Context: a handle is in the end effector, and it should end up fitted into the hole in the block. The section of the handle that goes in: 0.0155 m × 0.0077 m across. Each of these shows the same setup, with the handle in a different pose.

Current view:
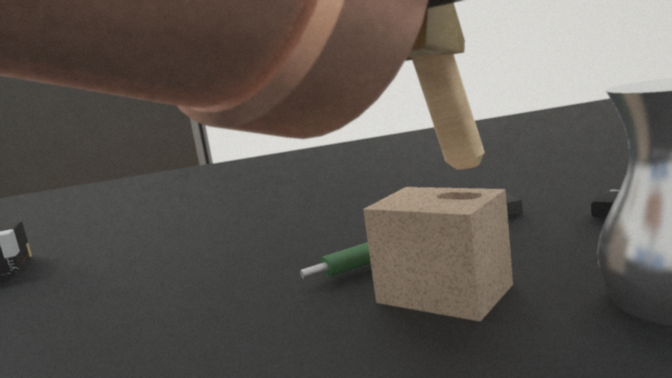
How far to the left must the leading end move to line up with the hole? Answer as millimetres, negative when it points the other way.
+4.2
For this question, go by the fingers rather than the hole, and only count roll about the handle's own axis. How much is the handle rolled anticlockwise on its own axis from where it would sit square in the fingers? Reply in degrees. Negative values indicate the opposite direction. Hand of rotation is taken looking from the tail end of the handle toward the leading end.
+1
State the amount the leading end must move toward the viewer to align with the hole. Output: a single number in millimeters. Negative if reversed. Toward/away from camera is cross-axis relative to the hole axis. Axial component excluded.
-0.7
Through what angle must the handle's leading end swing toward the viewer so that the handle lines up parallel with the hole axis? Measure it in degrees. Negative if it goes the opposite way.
+5
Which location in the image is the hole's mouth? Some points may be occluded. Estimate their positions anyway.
(459, 195)

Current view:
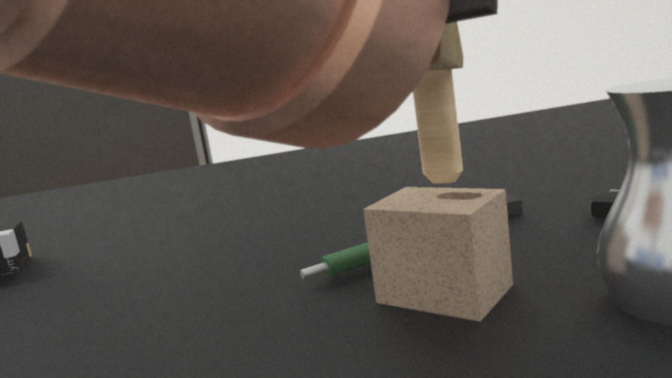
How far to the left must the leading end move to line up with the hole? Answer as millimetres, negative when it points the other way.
-5.1
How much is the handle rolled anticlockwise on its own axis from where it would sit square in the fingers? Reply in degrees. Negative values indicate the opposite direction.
+8
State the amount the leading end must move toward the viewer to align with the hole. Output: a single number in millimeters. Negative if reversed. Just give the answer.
+3.4
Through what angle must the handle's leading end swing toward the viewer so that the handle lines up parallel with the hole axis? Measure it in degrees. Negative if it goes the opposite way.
+2
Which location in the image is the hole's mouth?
(459, 195)

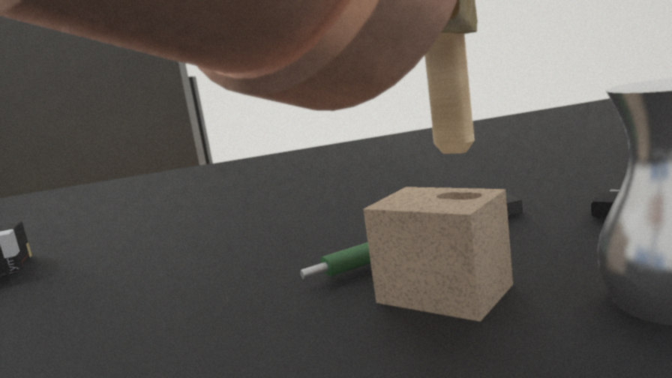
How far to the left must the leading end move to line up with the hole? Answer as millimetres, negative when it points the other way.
0.0
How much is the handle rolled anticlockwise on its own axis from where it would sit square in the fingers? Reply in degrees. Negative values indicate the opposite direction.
0
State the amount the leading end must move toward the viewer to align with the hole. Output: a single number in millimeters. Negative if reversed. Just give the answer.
0.0
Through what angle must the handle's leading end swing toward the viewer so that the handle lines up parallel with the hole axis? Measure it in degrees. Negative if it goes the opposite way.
0
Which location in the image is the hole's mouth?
(459, 195)

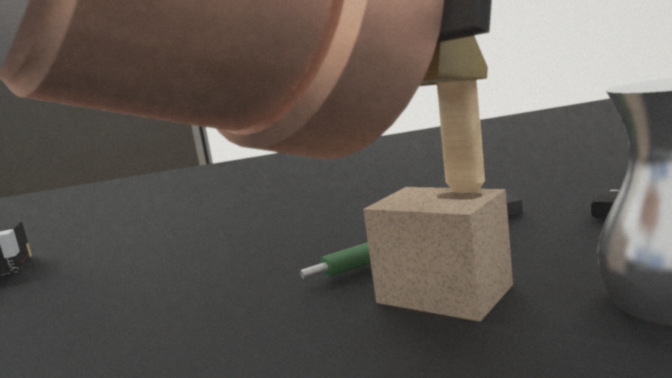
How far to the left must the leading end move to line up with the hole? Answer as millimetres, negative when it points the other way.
+2.7
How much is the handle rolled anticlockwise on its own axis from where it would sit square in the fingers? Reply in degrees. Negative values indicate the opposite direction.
+8
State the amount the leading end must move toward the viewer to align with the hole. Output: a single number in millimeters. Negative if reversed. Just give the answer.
+5.3
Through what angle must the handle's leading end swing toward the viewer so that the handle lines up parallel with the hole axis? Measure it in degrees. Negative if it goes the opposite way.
-1
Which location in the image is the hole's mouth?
(459, 195)

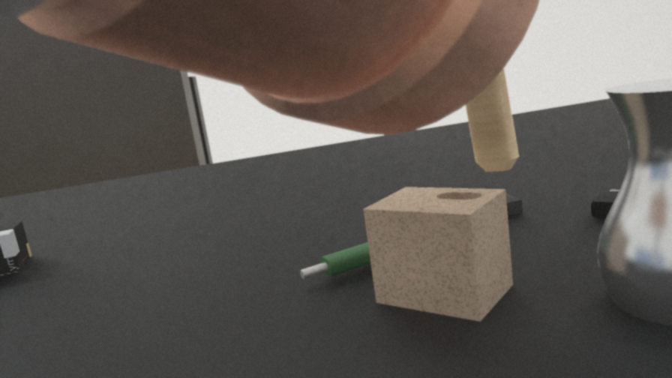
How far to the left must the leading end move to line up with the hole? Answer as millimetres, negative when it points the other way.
+15.0
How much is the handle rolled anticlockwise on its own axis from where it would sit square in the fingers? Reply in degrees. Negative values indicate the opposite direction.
-2
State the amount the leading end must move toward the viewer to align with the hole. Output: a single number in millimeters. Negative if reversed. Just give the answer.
-4.9
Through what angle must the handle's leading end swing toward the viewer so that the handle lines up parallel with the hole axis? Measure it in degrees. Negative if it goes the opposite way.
+1
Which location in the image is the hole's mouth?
(459, 195)

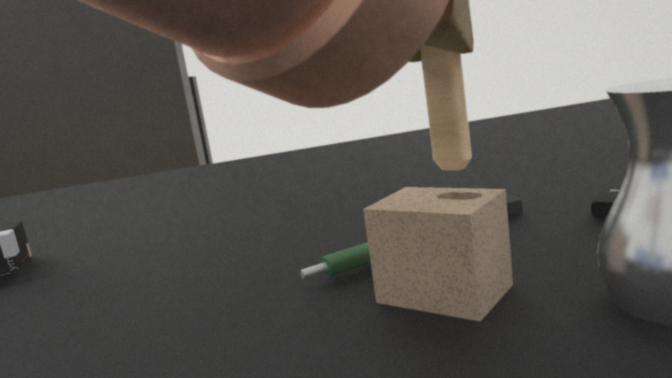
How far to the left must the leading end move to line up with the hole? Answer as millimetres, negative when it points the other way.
-1.1
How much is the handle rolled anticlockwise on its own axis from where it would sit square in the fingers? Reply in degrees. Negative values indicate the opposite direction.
-5
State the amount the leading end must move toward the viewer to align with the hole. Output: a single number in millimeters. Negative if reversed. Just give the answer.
+4.1
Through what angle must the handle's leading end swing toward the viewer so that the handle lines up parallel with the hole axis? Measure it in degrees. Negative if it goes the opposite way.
0
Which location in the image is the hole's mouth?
(459, 195)

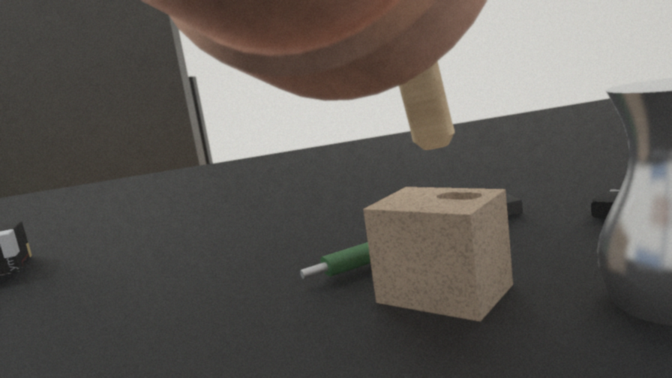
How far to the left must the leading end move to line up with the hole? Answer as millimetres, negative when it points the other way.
-6.5
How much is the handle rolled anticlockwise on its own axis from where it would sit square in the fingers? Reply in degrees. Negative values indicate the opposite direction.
0
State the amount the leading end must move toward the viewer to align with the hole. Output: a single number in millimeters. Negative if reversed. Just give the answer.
-3.2
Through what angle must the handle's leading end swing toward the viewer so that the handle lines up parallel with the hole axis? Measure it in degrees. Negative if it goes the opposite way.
+6
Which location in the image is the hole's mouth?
(459, 195)
